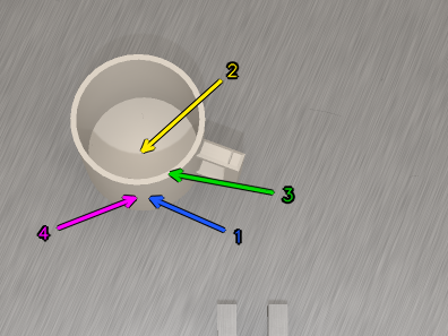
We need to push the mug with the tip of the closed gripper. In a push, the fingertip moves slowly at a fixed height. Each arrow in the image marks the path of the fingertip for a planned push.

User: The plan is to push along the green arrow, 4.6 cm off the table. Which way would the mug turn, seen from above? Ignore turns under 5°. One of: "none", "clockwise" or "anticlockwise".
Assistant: clockwise
